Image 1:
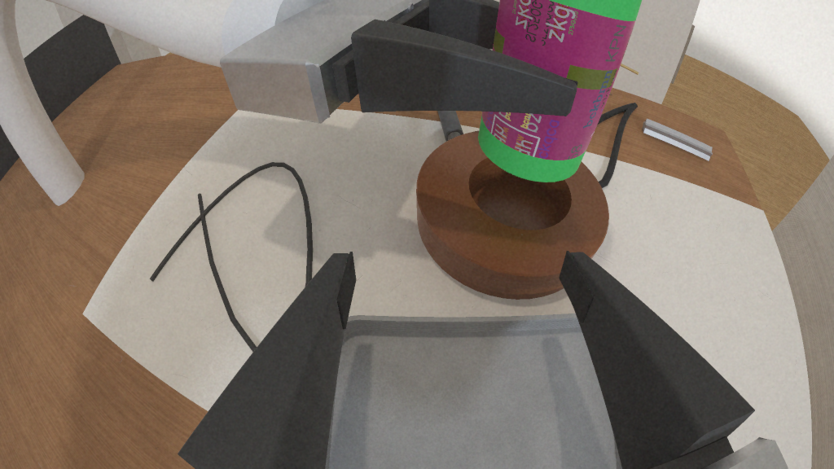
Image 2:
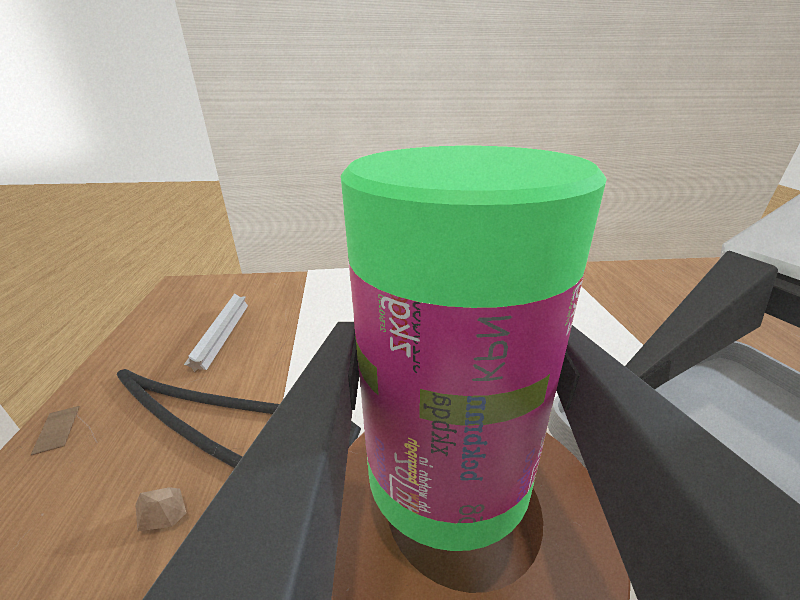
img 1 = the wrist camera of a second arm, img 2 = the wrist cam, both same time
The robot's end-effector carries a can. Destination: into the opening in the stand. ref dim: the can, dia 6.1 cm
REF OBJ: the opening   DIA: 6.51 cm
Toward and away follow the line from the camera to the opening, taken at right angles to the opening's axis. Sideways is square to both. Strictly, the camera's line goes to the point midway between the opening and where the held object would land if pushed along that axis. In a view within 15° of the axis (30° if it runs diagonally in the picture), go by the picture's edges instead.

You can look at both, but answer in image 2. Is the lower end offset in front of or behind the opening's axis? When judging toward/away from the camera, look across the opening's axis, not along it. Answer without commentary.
in front
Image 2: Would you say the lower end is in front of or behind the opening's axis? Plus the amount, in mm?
in front, 4 mm
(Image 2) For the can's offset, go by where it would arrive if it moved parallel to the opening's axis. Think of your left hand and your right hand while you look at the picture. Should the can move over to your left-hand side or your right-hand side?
It should move over to the right-hand side.
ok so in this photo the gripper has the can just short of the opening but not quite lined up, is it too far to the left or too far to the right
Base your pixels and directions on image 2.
too far to the left
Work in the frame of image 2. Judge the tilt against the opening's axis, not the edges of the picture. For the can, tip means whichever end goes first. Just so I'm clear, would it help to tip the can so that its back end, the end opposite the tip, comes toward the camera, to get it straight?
Yes
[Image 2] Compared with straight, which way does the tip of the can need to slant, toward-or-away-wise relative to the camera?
Away from the camera
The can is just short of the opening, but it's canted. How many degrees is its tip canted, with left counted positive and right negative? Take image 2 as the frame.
-2°
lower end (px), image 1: (529, 147)
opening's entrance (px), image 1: (521, 187)
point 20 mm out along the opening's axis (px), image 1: (528, 163)
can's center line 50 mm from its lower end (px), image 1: (551, 70)
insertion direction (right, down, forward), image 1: [0.02, 0.60, 0.80]
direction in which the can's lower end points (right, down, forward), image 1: [-0.02, 0.60, 0.80]
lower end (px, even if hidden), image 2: (448, 469)
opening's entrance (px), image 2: (462, 502)
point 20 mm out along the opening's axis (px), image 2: (467, 473)
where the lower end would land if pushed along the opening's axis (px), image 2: (444, 506)
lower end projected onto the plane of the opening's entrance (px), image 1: (521, 178)
